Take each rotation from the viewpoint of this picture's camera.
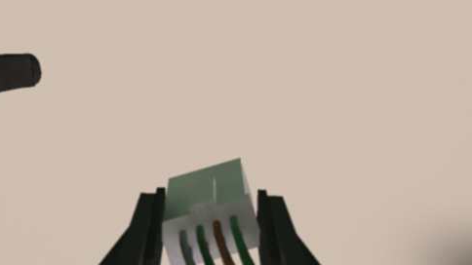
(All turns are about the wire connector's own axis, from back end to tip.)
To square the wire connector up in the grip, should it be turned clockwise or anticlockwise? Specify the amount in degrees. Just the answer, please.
18° clockwise
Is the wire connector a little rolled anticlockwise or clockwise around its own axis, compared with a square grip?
Anticlockwise
